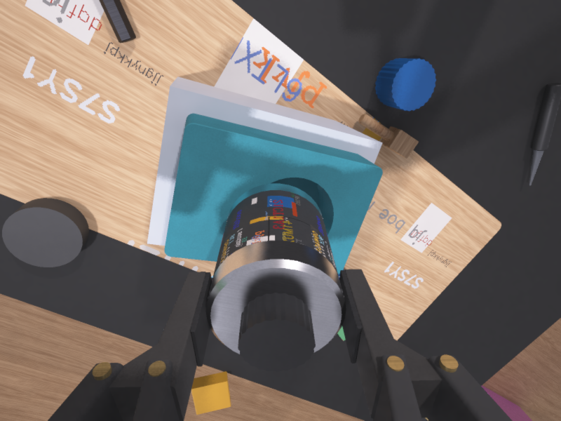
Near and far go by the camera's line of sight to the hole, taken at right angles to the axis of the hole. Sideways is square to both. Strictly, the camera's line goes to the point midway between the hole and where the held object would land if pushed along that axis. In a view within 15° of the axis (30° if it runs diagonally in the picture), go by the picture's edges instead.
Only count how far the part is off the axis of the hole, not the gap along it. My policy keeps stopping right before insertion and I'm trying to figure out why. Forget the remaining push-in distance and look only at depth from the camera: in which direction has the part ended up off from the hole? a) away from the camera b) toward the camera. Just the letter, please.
b
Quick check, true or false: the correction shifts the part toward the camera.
False
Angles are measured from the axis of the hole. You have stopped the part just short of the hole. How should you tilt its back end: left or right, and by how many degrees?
Right, 12°
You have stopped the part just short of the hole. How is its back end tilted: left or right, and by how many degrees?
Left, 12°
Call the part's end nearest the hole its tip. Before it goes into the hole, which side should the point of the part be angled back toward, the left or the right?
It should be angled back toward the left.
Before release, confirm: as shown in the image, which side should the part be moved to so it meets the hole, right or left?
Right
